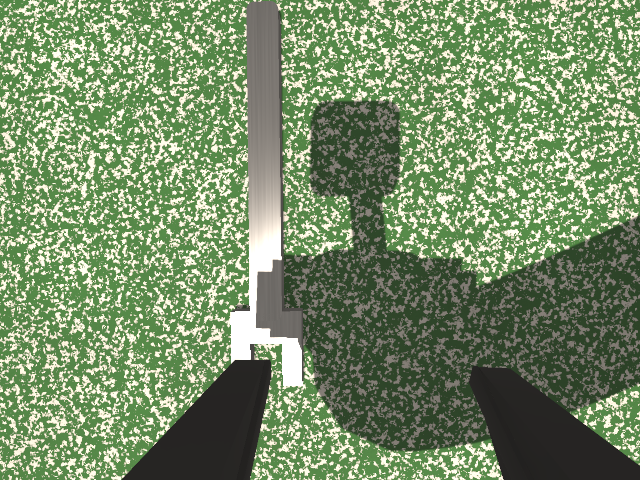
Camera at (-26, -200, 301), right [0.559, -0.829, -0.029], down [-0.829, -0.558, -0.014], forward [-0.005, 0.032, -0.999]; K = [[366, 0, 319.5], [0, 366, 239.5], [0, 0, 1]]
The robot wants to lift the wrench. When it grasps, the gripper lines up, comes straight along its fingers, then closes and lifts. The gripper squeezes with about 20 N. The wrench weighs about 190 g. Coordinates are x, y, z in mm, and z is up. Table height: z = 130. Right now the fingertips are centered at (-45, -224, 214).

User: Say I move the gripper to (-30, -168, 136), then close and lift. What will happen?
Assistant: It's held firmly, and lifts cleanly.

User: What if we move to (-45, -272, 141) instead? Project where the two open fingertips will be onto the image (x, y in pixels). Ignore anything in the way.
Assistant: (389, 374) and (499, 377)

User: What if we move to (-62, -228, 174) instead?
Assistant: (271, 374) and (408, 379)

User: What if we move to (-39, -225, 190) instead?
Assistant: (296, 325) and (453, 329)
